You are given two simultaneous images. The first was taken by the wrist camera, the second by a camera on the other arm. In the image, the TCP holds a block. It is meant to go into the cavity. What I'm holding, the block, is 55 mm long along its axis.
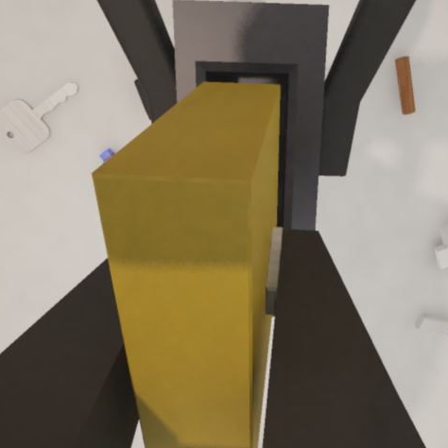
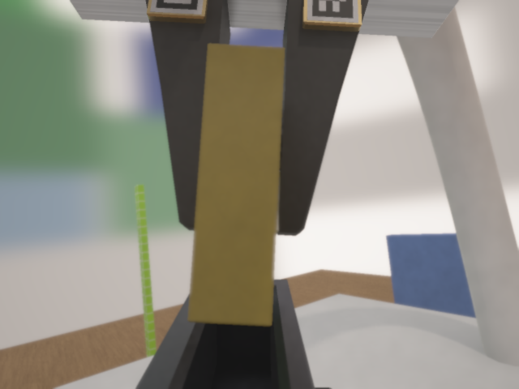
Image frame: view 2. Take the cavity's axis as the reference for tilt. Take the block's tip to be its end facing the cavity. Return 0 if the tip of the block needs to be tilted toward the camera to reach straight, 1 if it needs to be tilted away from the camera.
1
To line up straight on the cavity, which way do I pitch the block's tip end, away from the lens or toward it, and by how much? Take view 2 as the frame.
Away from the lens, 10°
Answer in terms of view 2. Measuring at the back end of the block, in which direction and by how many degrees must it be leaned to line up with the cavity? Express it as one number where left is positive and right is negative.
+4°
